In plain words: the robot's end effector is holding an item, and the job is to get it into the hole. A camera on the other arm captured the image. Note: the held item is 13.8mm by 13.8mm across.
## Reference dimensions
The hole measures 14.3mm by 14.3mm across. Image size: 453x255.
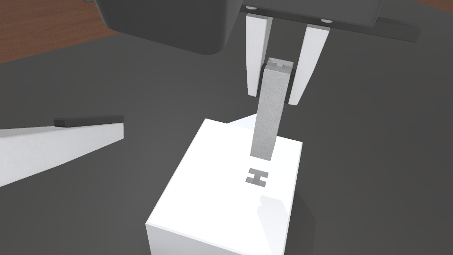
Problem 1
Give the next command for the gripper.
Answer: It's lined up and straight, so slide it straight in.
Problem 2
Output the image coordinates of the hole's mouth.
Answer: (257, 177)
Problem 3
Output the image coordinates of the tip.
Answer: (262, 151)
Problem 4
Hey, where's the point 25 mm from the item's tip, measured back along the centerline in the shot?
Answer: (267, 123)
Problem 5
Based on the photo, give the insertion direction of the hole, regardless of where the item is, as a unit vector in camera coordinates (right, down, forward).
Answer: [-0.06, 0.75, 0.66]
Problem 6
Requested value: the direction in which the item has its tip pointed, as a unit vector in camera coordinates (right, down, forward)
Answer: [-0.06, 0.75, 0.66]
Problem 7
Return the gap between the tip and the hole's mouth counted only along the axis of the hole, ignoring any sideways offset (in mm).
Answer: 26.6
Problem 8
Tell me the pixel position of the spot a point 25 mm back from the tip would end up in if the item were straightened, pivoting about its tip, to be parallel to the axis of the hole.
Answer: (267, 123)
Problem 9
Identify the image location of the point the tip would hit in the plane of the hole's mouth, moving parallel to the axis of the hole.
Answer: (257, 177)
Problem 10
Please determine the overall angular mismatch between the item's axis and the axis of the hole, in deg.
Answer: 0
